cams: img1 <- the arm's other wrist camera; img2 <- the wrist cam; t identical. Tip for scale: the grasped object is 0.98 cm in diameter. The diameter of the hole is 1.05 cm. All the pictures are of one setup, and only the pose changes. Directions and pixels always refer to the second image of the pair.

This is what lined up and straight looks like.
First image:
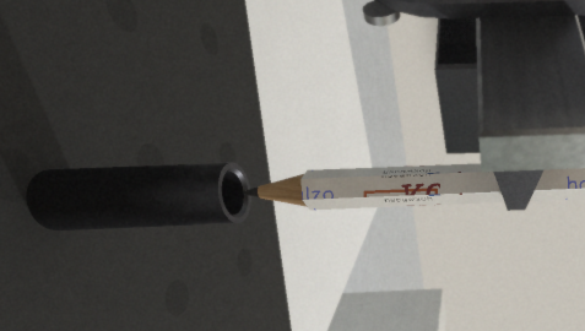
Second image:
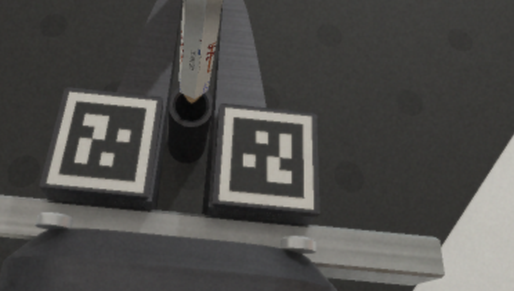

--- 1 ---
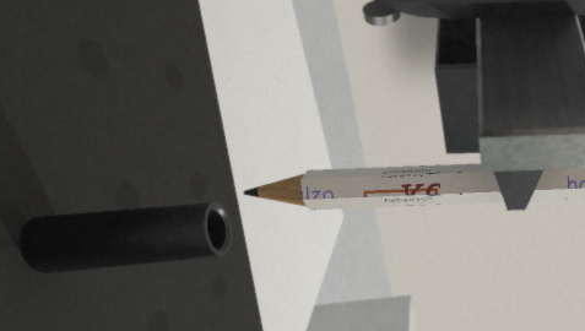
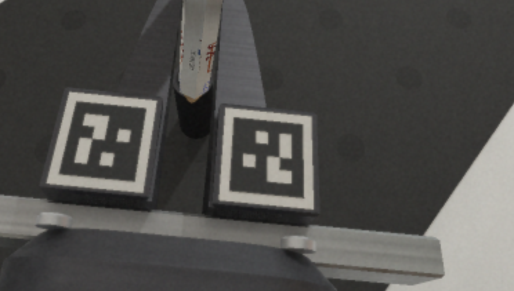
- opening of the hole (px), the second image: (192, 78)

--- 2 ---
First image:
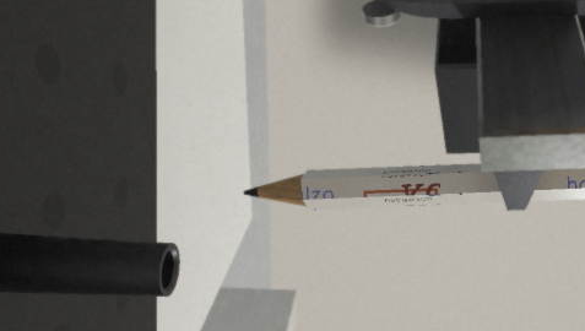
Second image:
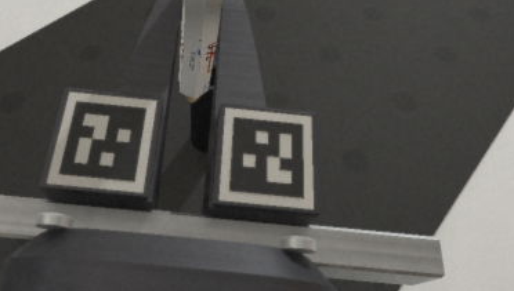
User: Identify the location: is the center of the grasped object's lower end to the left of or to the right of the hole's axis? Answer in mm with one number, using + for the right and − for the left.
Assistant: -6.2
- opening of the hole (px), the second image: (208, 74)
